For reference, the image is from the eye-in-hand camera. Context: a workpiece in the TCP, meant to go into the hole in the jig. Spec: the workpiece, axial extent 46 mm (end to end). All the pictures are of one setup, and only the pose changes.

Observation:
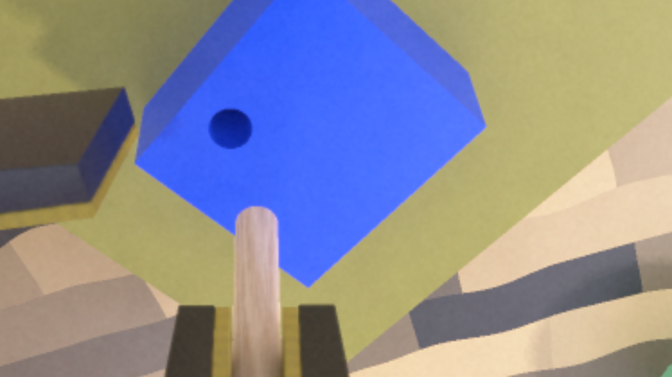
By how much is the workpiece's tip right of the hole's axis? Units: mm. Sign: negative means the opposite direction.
5
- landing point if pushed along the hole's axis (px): (256, 170)
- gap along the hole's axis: 18 mm

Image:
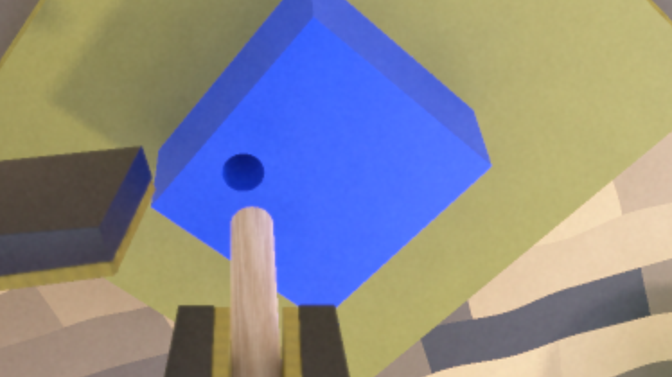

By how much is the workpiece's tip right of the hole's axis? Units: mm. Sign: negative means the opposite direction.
2
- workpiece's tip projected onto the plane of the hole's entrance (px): (252, 171)
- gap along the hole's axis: 18 mm

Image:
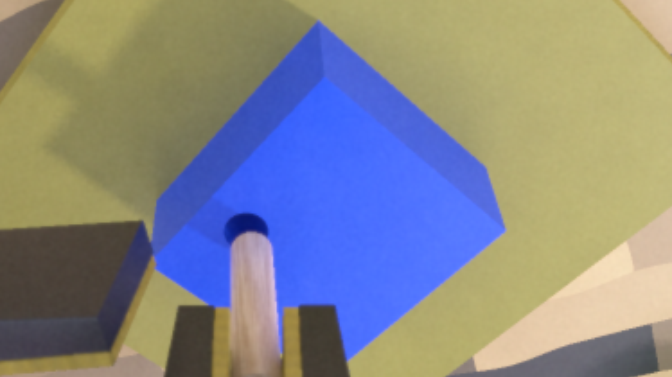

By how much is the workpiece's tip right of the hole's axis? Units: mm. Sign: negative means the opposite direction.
1
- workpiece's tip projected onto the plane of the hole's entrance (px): (251, 241)
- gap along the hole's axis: 3 mm

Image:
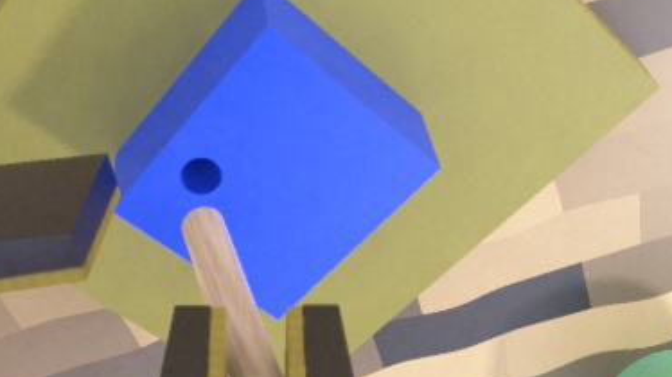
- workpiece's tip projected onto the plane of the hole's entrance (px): (200, 159)
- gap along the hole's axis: 23 mm

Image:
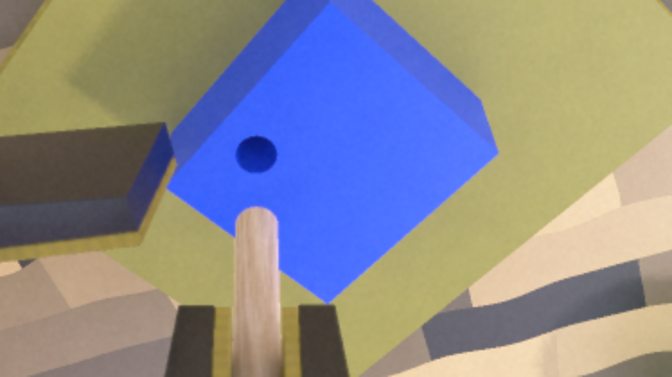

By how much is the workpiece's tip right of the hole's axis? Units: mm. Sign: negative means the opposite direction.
0
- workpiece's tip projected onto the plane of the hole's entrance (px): (256, 155)
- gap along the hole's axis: 24 mm

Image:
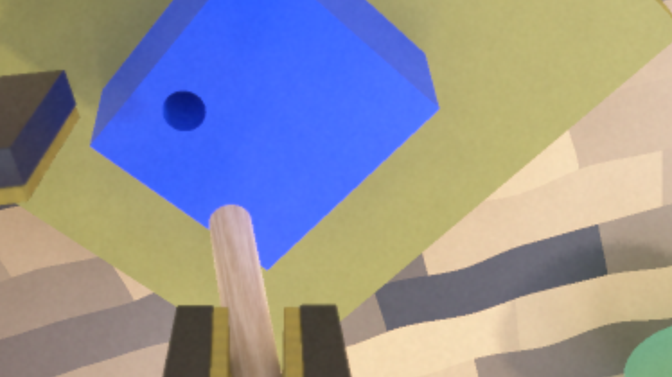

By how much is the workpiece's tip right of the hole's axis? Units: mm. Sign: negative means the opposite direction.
9
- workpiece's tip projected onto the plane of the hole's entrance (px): (232, 159)
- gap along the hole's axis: 21 mm

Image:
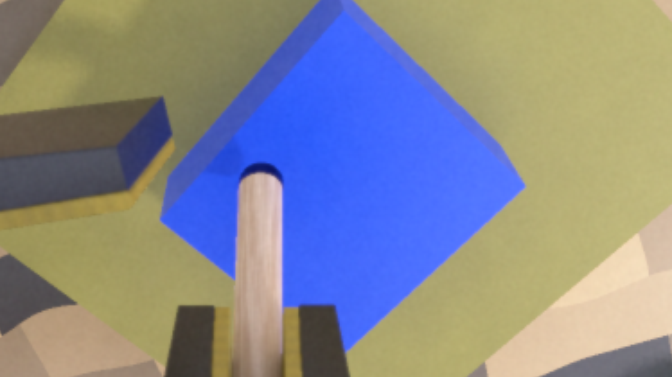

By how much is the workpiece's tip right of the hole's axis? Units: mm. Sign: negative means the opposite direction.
0
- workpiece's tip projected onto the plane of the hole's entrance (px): (260, 175)
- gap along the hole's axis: 7 mm

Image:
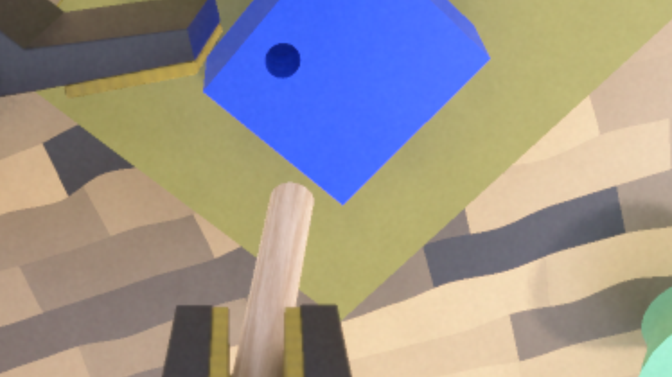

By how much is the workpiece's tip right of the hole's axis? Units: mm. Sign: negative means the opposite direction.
0
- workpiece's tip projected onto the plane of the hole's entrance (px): (283, 53)
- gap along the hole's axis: 70 mm
